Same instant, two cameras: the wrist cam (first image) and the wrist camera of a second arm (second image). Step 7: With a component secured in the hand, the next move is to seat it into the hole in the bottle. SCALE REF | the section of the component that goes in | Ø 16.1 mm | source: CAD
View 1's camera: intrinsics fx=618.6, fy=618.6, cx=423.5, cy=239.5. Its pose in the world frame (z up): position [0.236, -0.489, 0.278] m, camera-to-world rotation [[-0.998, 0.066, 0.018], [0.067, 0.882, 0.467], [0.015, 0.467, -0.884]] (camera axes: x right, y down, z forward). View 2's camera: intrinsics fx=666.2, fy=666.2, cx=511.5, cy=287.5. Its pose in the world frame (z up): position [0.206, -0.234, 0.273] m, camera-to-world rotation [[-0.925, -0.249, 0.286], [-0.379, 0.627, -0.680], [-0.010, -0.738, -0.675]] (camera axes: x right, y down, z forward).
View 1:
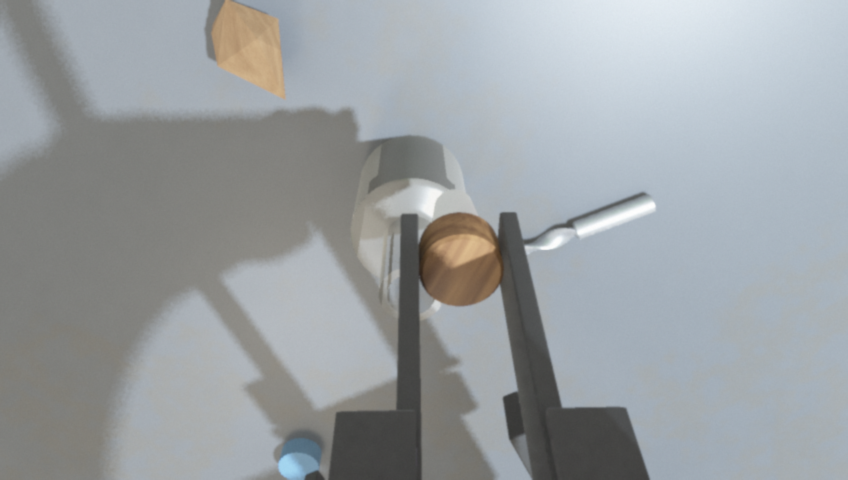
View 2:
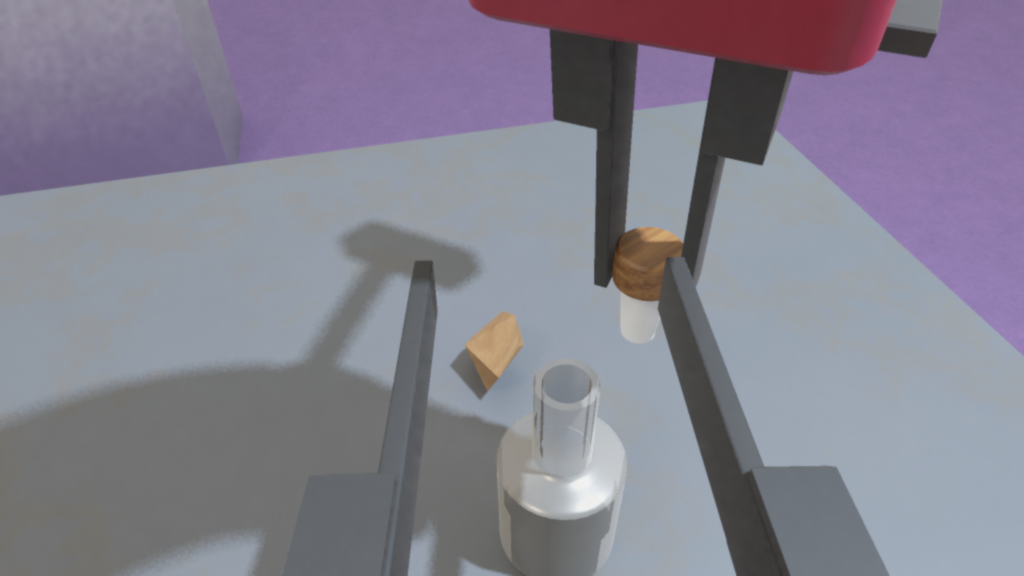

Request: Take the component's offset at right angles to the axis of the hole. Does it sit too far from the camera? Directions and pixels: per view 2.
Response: Yes.
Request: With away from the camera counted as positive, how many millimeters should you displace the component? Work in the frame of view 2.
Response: -29 mm
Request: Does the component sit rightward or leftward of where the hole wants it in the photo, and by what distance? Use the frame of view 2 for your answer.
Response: Rightward, 22 mm
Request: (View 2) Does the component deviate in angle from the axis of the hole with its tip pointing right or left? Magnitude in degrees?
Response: 0°
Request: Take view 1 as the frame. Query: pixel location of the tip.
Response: (453, 206)
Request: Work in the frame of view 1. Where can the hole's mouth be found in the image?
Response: (411, 295)
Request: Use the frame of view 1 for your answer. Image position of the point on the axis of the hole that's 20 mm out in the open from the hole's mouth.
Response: (410, 329)
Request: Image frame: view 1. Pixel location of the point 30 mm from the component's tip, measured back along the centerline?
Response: (459, 254)
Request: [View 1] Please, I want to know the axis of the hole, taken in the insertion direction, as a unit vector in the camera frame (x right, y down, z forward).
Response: [-0.01, -0.47, 0.88]
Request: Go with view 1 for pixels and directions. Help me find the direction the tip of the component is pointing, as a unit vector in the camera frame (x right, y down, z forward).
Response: [-0.01, -0.49, 0.87]
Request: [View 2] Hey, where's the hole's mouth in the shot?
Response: (566, 383)
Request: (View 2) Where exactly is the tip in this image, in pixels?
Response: (637, 330)
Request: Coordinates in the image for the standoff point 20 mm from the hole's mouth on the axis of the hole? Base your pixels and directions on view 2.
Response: (569, 342)
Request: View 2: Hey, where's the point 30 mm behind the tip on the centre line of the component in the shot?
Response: (647, 269)
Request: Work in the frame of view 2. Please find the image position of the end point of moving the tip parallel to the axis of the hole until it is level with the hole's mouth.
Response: (637, 331)
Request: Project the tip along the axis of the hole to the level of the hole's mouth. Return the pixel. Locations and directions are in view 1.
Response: (453, 206)
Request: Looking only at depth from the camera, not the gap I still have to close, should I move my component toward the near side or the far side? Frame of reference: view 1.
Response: Toward the far side.
